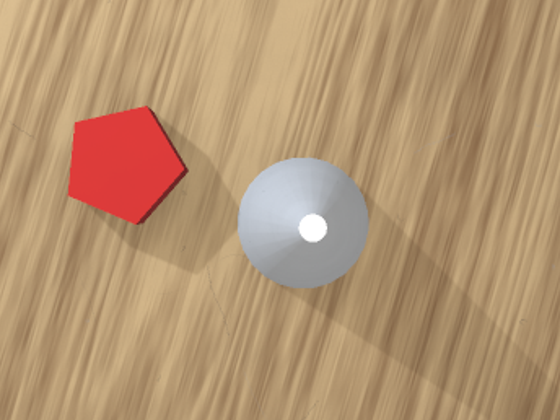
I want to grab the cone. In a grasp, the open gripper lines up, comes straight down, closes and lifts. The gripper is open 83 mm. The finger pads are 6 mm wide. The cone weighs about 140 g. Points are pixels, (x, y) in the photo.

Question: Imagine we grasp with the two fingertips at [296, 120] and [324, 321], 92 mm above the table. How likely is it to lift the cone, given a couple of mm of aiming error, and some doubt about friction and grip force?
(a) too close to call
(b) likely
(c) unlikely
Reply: b
